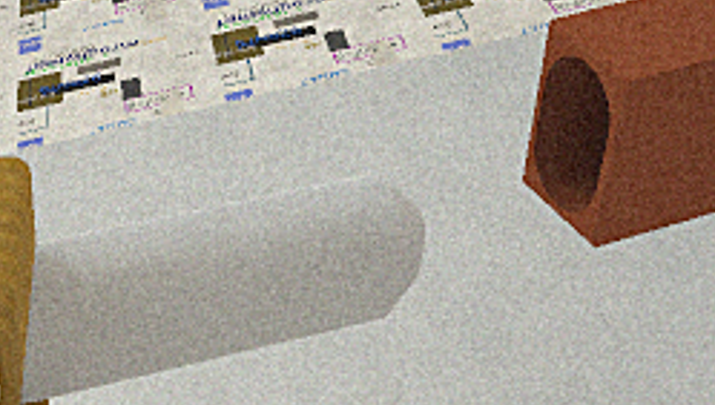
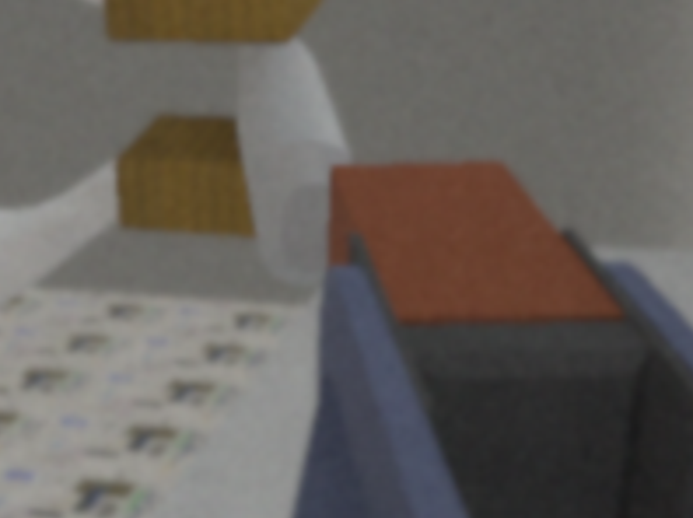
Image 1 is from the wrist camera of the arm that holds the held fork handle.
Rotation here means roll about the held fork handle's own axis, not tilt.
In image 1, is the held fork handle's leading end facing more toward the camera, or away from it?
Away
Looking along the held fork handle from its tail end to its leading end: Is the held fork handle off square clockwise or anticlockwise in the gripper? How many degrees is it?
Anticlockwise, 2°
